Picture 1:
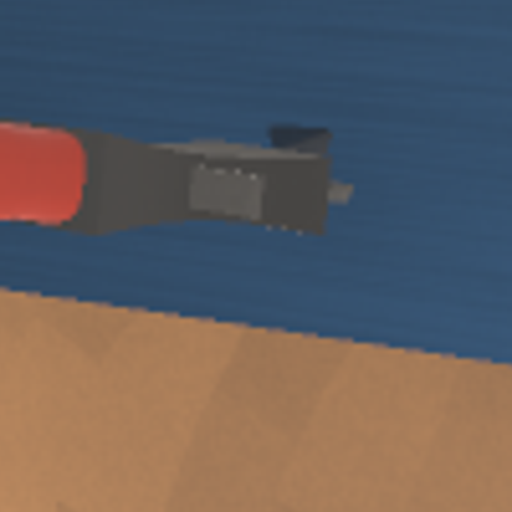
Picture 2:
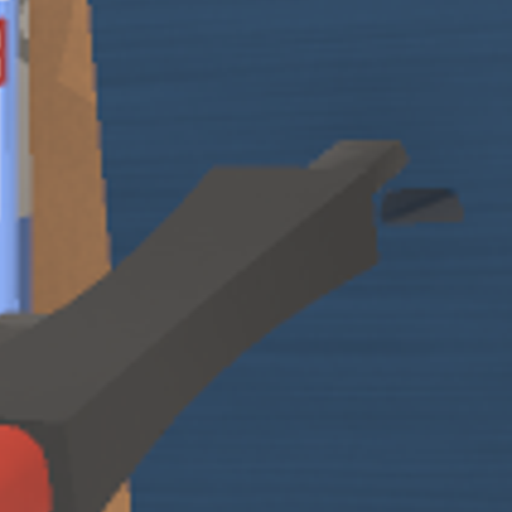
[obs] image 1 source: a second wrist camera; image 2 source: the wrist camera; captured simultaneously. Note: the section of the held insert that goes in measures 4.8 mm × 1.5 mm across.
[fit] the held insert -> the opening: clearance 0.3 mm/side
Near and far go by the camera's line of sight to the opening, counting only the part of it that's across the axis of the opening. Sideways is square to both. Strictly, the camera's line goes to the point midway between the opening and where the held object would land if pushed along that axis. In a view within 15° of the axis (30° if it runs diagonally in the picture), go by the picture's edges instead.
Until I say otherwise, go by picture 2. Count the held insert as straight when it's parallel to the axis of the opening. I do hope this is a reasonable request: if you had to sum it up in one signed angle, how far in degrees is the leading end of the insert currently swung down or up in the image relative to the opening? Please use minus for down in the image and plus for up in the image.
+9°

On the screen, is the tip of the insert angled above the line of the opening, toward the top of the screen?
Yes

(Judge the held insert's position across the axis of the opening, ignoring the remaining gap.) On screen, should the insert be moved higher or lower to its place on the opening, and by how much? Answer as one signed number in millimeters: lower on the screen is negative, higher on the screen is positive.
-4.2 mm

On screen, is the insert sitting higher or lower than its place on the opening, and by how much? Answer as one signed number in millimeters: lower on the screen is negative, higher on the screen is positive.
+4.2 mm

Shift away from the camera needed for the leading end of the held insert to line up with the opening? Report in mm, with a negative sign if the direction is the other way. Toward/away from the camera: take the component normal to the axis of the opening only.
-1.3

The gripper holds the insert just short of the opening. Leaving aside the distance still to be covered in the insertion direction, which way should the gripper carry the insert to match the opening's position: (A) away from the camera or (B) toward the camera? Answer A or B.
B

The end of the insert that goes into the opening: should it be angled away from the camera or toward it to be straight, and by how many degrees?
Away from the camera, 3°

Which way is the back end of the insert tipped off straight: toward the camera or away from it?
The back end is tipped away from the camera.

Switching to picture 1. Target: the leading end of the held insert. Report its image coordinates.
(324, 190)

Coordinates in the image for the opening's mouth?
(299, 139)

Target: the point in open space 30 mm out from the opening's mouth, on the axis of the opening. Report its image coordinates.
(143, 195)

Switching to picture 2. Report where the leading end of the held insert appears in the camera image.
(371, 151)

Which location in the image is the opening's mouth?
(420, 206)

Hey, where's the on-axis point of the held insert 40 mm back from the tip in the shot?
(91, 381)

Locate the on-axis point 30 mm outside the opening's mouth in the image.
(227, 284)

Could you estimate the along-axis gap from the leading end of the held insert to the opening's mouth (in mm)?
1.0 mm

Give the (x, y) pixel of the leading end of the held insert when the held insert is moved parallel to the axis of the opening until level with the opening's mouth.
(377, 149)

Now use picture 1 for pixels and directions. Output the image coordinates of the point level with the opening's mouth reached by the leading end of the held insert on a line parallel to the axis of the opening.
(328, 188)

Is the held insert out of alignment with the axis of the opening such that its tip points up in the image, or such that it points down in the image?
Down

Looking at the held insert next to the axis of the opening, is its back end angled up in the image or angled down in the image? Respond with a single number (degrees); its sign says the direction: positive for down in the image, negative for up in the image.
-8

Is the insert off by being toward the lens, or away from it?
Toward the lens, 0.7 mm.

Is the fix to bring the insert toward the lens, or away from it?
Away from the lens, 0.7 mm.
